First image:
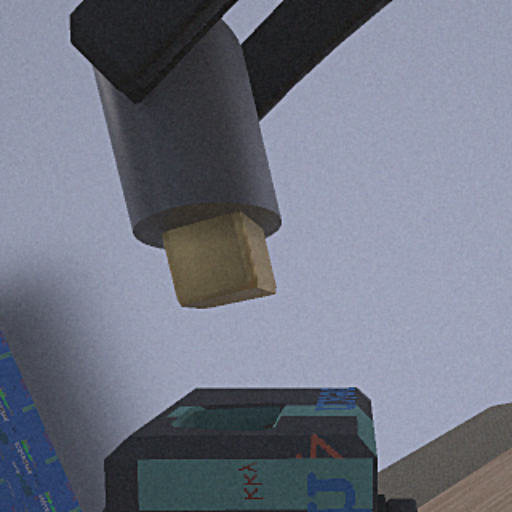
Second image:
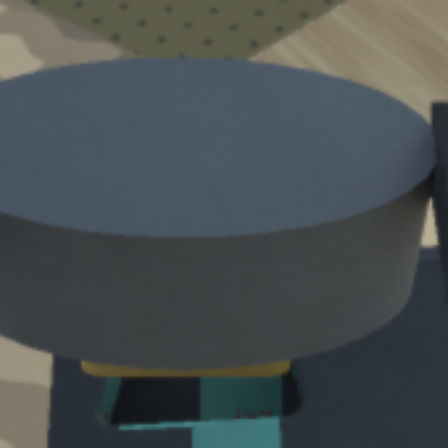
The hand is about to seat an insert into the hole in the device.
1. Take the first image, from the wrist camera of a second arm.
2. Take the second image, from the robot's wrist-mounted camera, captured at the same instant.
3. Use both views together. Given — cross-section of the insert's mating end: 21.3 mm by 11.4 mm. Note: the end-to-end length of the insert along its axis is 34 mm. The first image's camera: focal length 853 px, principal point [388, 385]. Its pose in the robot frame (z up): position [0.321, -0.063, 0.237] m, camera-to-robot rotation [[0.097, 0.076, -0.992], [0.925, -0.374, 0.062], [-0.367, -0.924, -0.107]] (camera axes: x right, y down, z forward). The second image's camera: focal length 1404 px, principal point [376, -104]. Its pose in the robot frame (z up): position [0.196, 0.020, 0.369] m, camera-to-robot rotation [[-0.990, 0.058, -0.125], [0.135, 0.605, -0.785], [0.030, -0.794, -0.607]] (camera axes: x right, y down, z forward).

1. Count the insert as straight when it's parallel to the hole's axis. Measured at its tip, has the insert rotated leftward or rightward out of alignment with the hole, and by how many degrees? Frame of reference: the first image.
Rightward, 12°
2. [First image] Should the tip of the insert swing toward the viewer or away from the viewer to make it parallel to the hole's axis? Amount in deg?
away, 6°
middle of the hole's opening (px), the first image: [231, 415]
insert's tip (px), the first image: [230, 299]
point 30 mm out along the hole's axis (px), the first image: [226, 200]
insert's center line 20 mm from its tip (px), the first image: [196, 157]
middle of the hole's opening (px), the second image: [201, 361]
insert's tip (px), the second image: [189, 326]
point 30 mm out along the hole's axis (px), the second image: [175, 289]
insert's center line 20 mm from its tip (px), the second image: [186, 227]
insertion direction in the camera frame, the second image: [-0.02, 0.51, 0.86]
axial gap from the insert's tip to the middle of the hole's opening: 16.4 mm
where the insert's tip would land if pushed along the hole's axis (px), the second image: [202, 362]
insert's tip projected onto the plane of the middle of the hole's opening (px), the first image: [232, 415]
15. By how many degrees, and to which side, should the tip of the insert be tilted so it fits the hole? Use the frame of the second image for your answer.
3° to the right
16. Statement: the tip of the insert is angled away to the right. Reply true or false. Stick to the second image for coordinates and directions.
false
